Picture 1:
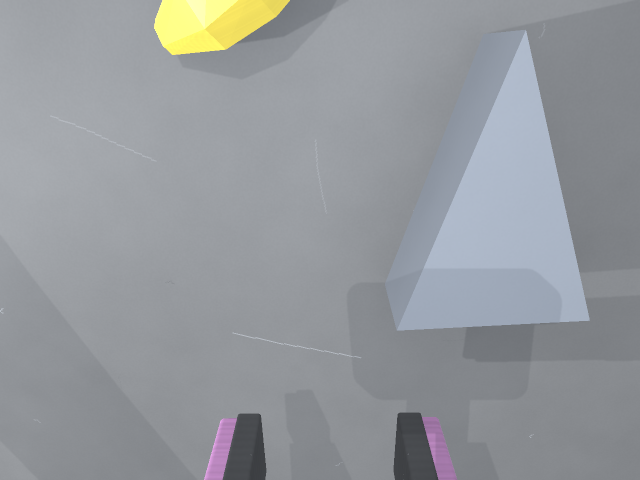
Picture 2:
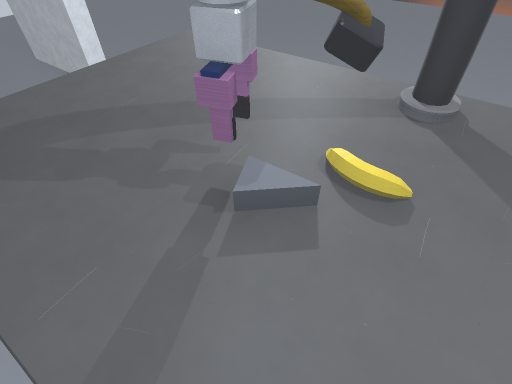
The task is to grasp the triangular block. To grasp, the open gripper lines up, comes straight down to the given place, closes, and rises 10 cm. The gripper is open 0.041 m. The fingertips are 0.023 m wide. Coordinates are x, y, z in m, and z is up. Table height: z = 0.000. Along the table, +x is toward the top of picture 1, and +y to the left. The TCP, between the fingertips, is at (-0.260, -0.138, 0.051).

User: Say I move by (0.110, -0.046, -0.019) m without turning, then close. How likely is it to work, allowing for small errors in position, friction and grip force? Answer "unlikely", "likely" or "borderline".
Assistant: unlikely

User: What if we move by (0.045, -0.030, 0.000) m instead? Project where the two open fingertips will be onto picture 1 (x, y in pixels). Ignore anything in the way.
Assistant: (367, 323) and (520, 322)

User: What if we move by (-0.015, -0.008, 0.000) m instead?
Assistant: (290, 476) and (416, 475)
